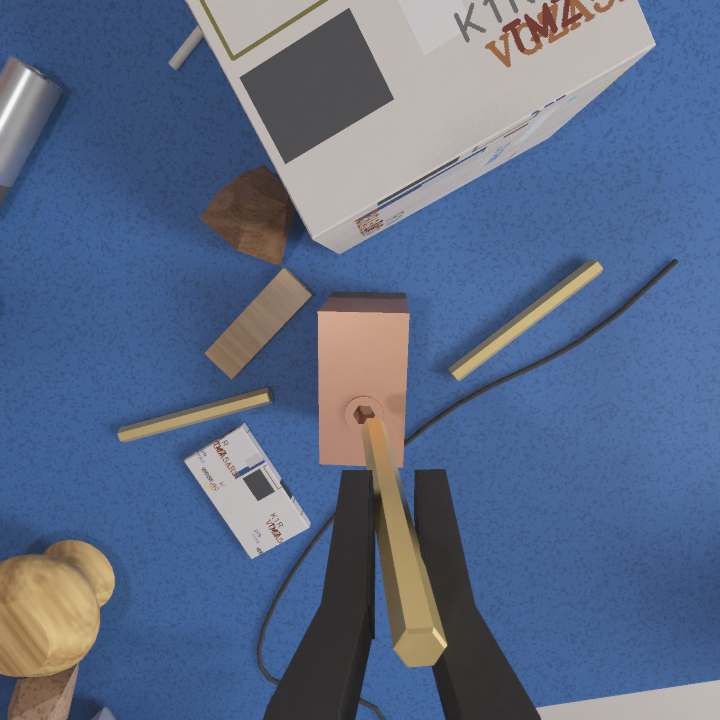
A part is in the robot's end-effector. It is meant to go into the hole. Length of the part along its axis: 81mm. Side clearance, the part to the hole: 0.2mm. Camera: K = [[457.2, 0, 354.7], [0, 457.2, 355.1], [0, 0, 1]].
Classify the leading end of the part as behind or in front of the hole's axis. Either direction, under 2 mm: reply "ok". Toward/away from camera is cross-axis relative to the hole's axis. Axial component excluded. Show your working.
Tip at x=373, y=427, hole at x=364, y=414
Gap along the axis ≈ 28.2 mm
Pushed straight in, it lands at x=375, y=396
Its miss has a component of 19.2 px toward the viewer
Scale that way ≈ 2.46 px/mm
Offset = 19.2 / 2.46 = 7.8 mm
Answer: in front
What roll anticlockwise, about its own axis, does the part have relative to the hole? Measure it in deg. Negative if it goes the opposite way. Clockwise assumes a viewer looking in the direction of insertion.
3
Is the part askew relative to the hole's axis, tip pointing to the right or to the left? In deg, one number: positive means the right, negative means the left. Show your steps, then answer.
Tip at x=373, y=427
50 mm back along its center line: x=393, y=522
If it were straight, that would be at x=367, y=524
The difference has a component of 26.4 px to the right
At about 4.7 px/mm, that's 26.4 / 4.7 = 5.6 mm
Its rear end leans asin(5.6 / 50) = 6° that way, so its tip points to the left
Answer: -6
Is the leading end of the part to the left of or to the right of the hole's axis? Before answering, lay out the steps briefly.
Tip at x=373, y=427, hole at x=364, y=414
Gap along the axis ≈ 28.2 mm
Pushed straight in, it lands at x=375, y=396
Its miss has a component of 9.8 px to the right
Scale that way ≈ 2.63 px/mm
Offset = 9.8 / 2.63 = 3.7 mm
Answer: right
